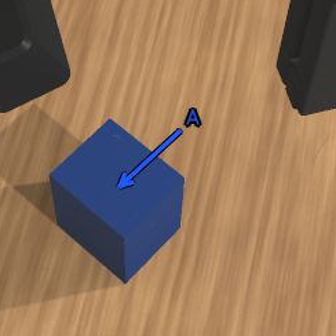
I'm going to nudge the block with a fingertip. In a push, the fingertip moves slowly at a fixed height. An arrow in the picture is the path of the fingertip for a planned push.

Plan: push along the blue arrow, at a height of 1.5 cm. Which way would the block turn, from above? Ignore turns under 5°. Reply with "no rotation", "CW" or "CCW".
CCW
